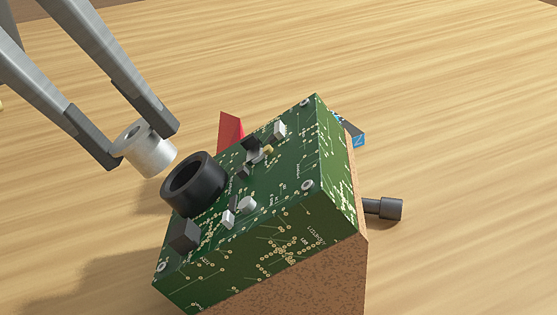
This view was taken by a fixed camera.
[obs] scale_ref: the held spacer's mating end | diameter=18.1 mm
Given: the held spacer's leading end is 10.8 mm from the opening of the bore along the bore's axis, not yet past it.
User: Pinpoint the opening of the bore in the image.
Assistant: [183, 173]

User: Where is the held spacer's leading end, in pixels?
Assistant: [160, 163]

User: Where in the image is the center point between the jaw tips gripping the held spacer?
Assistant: [143, 148]

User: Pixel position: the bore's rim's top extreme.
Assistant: [198, 158]

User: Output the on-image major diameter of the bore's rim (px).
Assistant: 43 px

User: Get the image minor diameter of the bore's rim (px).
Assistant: 15 px

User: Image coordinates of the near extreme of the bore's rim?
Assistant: [188, 179]

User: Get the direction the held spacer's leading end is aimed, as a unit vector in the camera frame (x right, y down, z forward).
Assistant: [0.56, 0.70, 0.44]

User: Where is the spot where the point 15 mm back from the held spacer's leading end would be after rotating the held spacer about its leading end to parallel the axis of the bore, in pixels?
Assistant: [135, 138]

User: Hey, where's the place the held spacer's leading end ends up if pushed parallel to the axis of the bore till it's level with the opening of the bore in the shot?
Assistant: [177, 179]

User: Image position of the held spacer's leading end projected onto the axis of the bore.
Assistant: [166, 156]

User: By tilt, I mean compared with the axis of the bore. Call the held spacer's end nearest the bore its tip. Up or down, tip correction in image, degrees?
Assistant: Up 2°
